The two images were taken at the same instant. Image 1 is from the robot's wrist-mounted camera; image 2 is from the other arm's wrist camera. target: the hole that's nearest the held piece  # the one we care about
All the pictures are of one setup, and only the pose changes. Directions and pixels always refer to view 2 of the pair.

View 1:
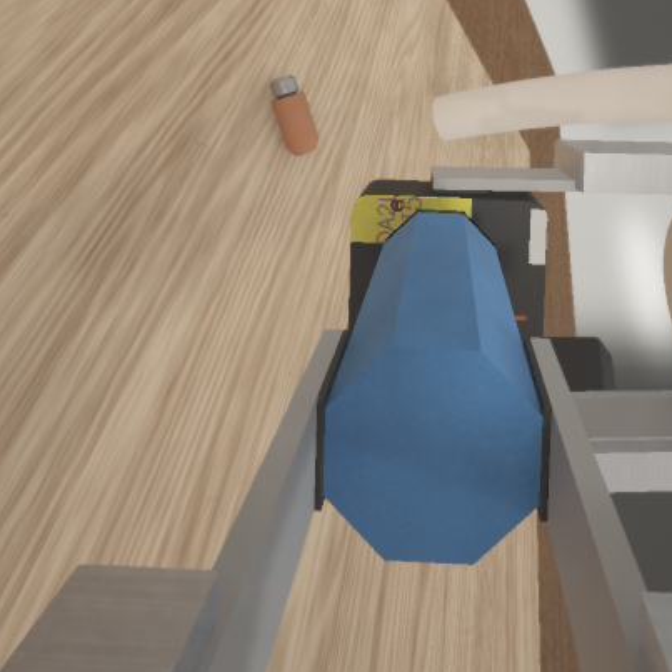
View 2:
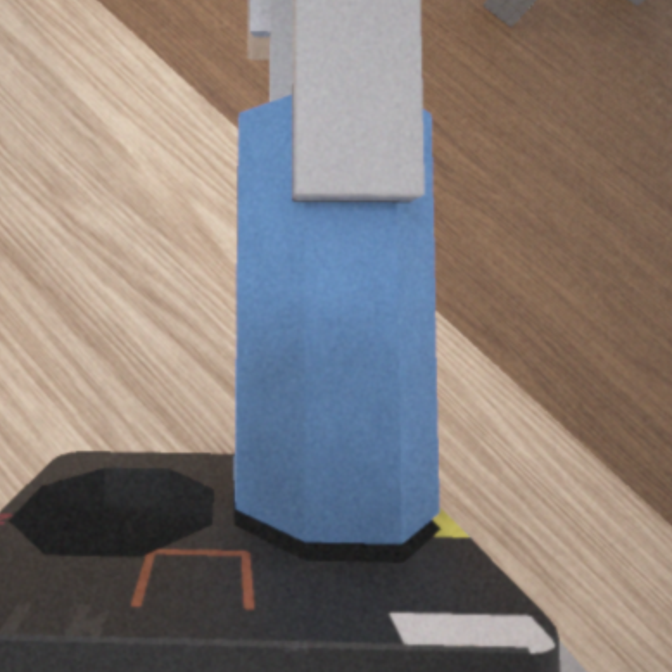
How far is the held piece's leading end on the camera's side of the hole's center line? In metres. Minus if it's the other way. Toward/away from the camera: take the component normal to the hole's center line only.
0.0000
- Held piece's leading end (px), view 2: (328, 492)
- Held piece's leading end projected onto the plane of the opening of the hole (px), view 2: (328, 507)

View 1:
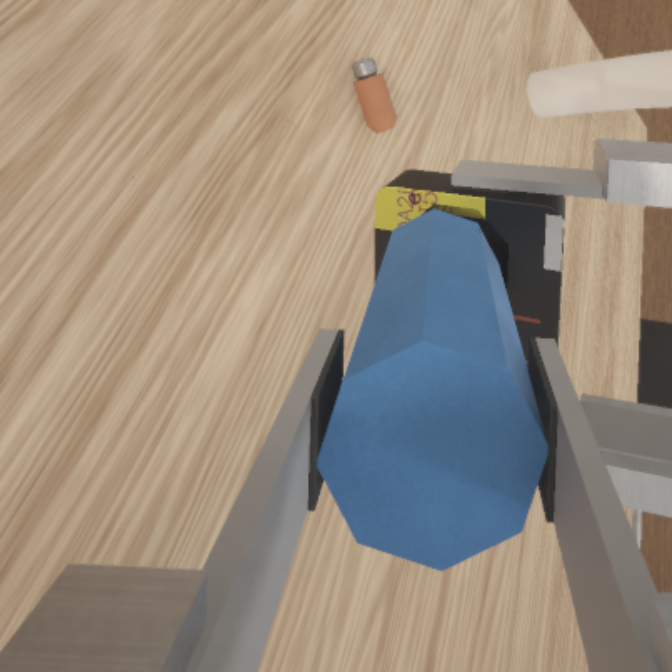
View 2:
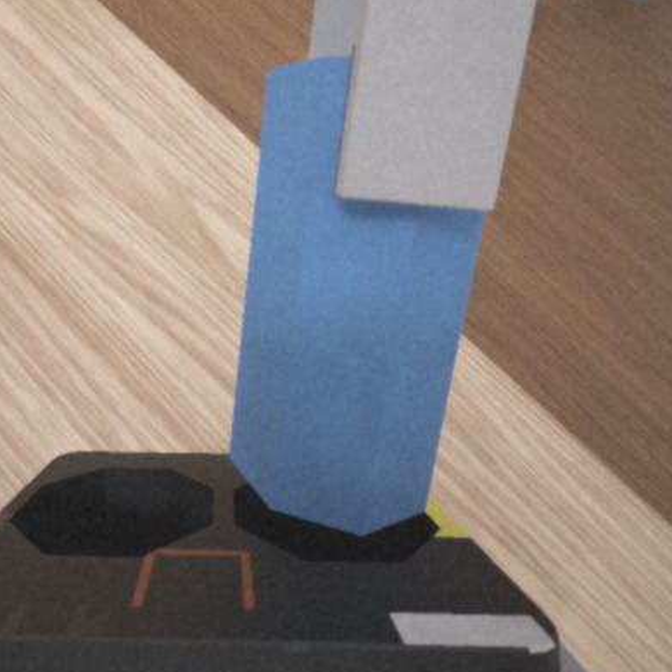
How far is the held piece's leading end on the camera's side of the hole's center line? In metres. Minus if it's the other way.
-0.0031
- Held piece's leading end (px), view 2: (324, 459)
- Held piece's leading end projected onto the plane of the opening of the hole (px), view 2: (325, 500)

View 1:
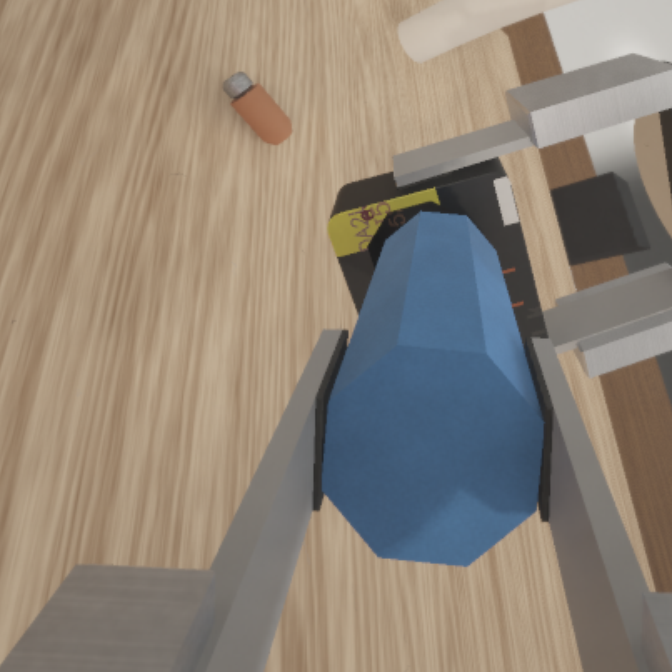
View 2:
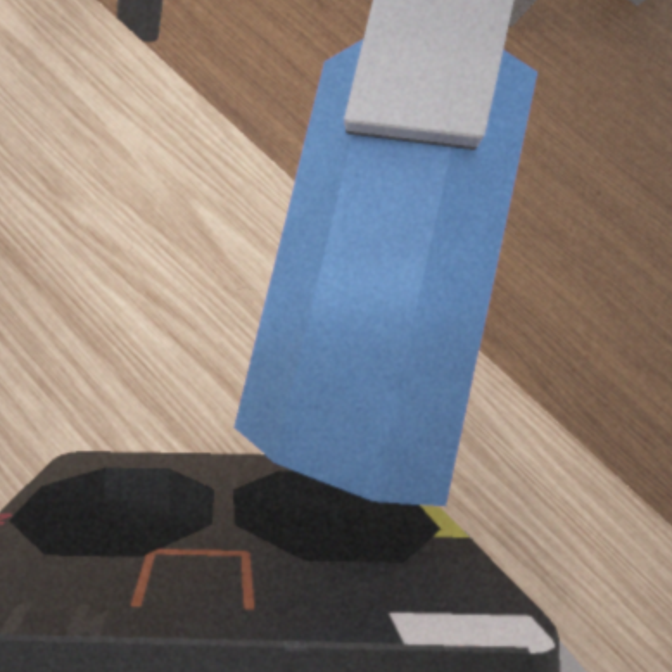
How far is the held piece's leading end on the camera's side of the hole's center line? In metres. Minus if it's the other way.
+0.0048
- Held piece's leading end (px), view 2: (335, 453)
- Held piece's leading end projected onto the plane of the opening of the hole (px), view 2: (336, 519)

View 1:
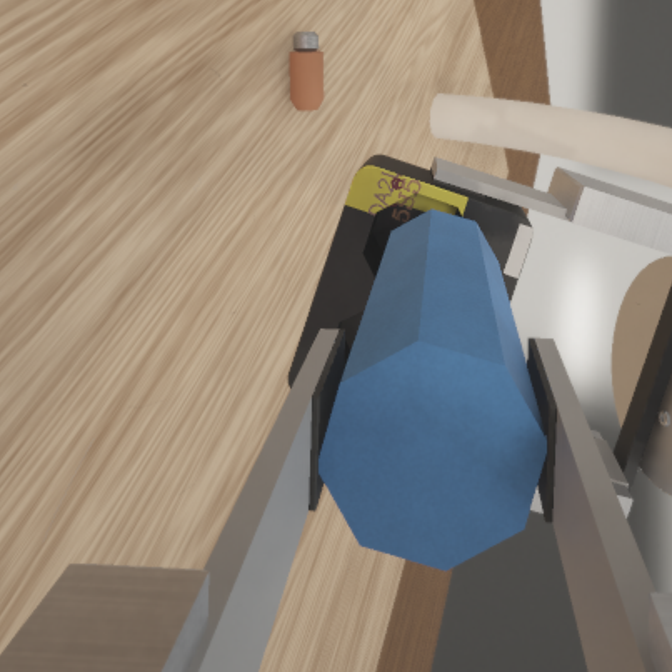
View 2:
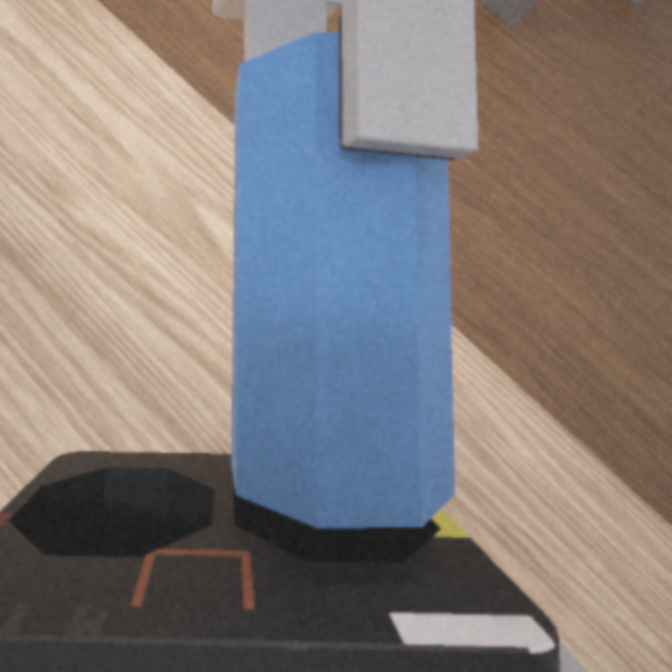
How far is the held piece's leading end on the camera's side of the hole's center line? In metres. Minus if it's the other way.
+0.0073
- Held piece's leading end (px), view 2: (334, 476)
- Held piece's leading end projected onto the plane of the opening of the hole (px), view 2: (334, 525)
